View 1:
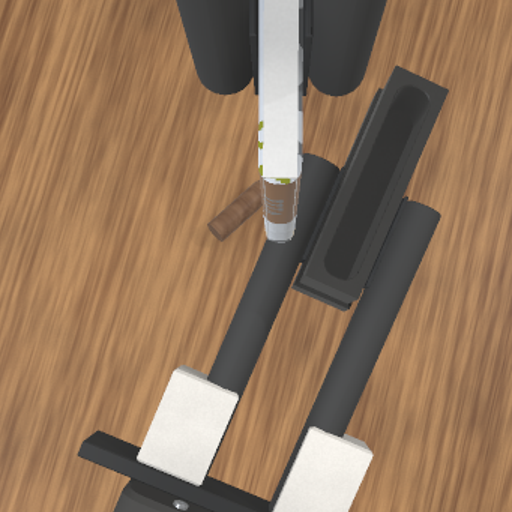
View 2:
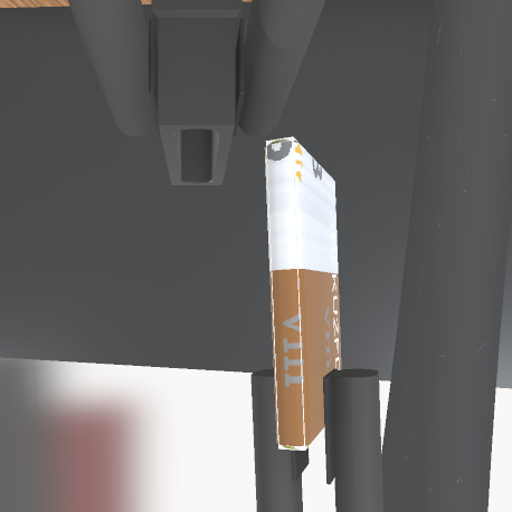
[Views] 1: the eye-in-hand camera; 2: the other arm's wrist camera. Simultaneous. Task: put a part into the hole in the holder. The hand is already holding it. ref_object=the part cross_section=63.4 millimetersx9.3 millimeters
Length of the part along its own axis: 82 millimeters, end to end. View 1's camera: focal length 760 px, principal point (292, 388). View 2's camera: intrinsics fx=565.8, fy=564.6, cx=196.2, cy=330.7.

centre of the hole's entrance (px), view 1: (377, 182)
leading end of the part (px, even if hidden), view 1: (280, 142)
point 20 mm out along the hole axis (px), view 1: (388, 168)
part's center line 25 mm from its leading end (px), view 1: (280, 117)
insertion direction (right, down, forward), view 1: [-0.06, -0.05, 1.00]
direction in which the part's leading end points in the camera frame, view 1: [-0.02, -0.04, 1.00]
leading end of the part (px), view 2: (304, 163)
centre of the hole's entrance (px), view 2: (196, 161)
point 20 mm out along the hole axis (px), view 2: (196, 225)
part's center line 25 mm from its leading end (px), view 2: (307, 244)
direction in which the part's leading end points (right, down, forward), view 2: [-0.05, -1.00, -0.05]
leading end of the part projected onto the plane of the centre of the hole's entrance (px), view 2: (304, 160)
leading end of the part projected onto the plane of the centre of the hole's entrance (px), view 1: (280, 143)
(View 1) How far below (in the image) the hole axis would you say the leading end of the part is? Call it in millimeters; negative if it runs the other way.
-12
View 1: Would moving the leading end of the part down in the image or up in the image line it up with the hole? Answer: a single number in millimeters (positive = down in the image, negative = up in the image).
12
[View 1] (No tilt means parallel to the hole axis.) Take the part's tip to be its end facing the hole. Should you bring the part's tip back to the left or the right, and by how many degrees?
The left, 3°
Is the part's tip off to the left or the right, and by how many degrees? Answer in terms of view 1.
The right, 3°
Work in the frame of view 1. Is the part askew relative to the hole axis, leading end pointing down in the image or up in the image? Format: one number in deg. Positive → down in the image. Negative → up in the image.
1
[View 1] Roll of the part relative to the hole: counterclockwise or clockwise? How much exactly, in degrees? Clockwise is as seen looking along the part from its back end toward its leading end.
23° counterclockwise
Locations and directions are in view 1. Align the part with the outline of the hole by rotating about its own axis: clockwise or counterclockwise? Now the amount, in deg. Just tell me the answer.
23° clockwise
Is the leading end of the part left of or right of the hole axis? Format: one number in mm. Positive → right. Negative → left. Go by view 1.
-31
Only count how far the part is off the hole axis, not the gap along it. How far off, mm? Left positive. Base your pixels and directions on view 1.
31 mm
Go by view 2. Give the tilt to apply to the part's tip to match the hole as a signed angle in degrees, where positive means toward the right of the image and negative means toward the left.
+3°
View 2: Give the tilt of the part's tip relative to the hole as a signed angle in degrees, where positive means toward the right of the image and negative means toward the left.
-3°
